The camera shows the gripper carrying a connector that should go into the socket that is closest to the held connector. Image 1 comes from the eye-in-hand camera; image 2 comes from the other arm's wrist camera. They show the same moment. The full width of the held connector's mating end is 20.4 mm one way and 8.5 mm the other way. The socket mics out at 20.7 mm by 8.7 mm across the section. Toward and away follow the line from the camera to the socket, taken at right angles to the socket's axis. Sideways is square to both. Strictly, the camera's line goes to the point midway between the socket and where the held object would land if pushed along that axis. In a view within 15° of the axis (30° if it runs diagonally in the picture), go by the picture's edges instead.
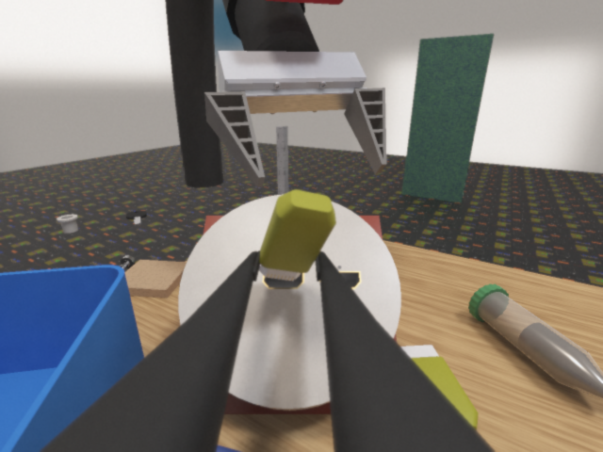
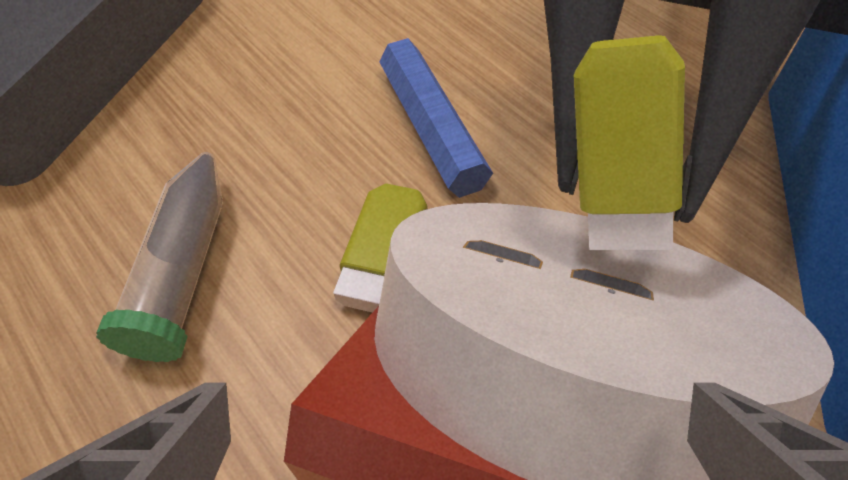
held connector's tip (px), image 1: (279,271)
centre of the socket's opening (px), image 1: (283,279)
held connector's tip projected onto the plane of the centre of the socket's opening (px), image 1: (280,280)
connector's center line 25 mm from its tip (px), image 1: (292,242)
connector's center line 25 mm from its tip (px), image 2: (629,152)
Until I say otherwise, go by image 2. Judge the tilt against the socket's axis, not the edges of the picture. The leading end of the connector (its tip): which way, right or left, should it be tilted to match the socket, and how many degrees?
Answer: Left, 16°
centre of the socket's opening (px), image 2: (611,282)
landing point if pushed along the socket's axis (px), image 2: (617,283)
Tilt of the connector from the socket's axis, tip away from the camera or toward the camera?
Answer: away
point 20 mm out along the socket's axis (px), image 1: (281,264)
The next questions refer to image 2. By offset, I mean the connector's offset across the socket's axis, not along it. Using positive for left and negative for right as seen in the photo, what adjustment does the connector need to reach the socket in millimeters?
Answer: +1.5 mm
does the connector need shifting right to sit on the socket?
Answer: no
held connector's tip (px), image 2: (630,242)
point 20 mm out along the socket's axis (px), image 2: (633,212)
